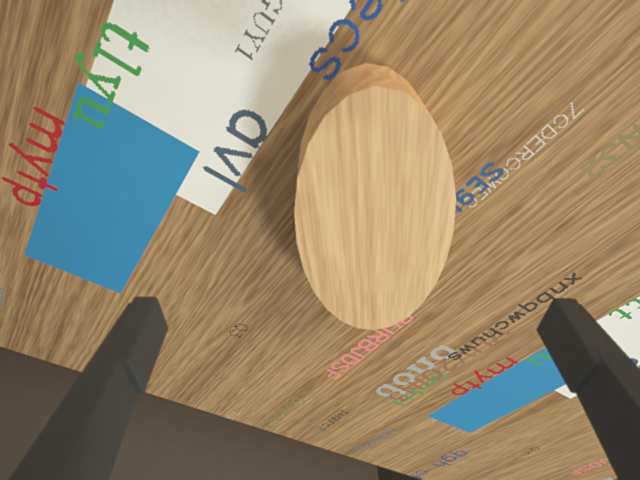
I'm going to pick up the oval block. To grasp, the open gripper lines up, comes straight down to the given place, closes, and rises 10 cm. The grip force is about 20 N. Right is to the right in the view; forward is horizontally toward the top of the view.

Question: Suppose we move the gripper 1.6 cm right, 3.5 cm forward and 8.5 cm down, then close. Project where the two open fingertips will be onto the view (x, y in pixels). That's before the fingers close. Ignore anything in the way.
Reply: (253, 74) and (516, 77)

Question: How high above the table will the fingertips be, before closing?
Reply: 1.9 cm

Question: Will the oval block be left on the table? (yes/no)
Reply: yes

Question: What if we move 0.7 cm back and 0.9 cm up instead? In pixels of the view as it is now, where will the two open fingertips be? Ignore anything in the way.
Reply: (161, 358) and (549, 359)

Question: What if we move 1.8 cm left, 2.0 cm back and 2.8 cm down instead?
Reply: (149, 287) and (433, 288)
